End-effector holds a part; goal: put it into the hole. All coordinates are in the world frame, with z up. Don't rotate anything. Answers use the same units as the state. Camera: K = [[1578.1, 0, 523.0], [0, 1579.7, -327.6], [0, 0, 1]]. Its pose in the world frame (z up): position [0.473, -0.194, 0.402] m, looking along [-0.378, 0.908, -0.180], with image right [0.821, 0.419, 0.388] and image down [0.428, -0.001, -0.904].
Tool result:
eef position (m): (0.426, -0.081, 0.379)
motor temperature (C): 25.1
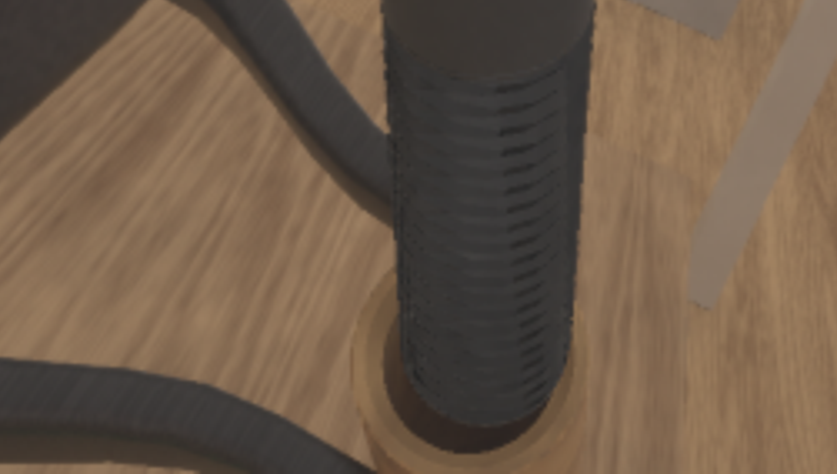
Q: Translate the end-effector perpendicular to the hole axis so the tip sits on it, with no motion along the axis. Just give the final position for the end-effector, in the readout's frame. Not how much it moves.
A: (0.423, -0.081, 0.379)
